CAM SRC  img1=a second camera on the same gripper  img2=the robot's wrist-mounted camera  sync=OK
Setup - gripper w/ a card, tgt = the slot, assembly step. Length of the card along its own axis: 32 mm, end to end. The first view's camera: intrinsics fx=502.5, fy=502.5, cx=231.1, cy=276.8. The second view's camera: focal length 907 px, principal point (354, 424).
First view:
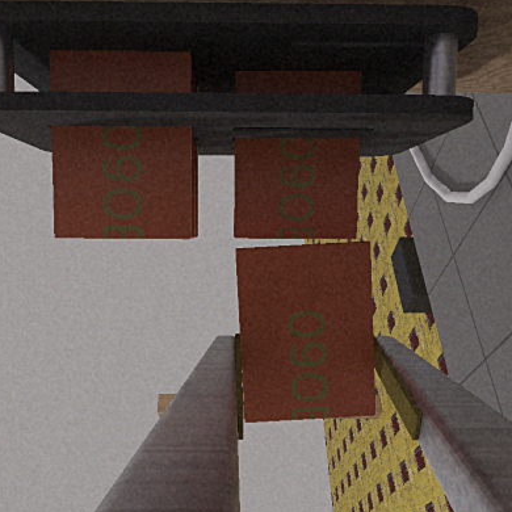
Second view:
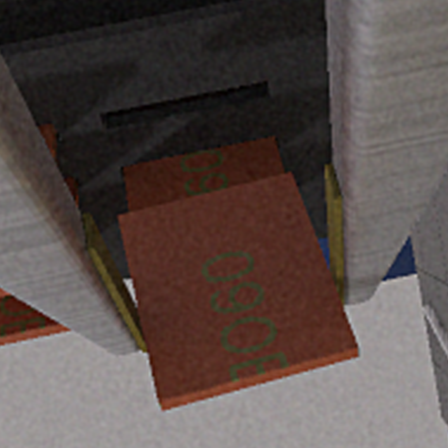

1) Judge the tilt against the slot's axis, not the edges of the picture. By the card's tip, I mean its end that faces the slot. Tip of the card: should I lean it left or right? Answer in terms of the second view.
Right.
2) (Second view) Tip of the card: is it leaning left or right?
Left.
